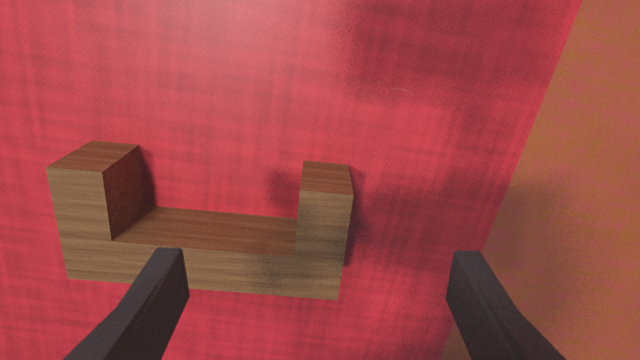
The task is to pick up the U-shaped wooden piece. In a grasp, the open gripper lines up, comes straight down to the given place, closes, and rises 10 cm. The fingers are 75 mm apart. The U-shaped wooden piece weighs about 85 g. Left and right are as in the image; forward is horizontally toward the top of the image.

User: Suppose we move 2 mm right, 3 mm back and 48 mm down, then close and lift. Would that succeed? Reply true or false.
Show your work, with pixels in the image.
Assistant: Open fingertips: [231, 205] and [417, 207]
Their height above the table: 38 mm
Way in: clear.
Between the pads: nothing. They close 4 mm short of it.
Answer: false

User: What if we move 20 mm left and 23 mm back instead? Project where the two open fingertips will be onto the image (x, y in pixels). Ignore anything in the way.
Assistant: [134, 333] and [375, 336]

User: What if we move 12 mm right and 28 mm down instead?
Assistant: [246, 222] and [459, 225]
